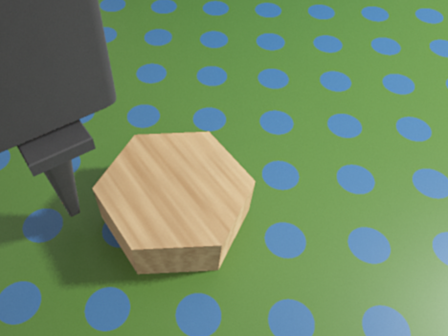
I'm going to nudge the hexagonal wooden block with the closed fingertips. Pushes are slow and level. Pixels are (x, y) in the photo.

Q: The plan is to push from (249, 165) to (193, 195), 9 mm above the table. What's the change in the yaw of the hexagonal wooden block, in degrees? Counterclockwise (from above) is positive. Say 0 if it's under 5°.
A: 0
